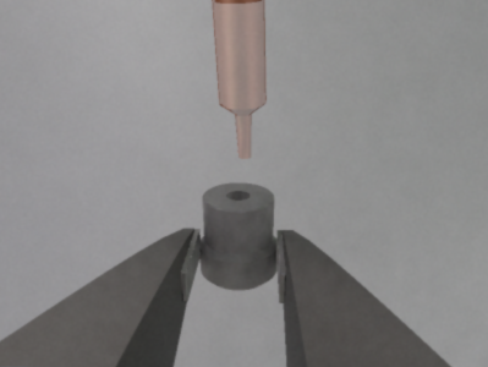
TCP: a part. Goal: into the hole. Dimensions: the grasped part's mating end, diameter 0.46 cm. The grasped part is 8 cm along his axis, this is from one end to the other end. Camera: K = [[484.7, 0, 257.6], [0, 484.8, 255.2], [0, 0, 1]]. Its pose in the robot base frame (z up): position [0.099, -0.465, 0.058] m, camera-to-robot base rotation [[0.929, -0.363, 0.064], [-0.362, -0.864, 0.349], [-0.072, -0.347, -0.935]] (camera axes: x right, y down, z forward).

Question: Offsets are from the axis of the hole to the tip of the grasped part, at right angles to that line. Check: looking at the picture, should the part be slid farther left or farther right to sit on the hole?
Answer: Farther left
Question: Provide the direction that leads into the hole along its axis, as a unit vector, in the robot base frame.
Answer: [-0.30, -0.57, -0.77]
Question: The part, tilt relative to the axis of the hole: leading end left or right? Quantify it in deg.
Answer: Right, 2.4 degrees
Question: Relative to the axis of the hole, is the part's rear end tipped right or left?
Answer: Left
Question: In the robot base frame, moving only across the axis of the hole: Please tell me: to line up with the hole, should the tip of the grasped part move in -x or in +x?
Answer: -x
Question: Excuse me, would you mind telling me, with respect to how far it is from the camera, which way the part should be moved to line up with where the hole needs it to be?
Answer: Nearer the camera
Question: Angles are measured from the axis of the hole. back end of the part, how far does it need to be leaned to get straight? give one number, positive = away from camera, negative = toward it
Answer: +3.3°
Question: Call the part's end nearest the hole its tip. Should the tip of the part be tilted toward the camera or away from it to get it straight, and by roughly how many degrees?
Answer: Toward the camera, 3.3°
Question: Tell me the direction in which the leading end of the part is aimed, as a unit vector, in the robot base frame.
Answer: [-0.24, -0.54, -0.81]
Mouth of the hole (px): [238, 195]
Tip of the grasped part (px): [245, 156]
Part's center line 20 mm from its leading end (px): [241, 84]
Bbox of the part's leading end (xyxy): [238, 154, 251, 159]
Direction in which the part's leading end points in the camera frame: [0.03, 0.83, 0.55]
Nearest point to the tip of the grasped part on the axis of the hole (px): [238, 162]
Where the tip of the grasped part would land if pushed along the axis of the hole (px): [244, 188]
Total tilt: 4.1 degrees
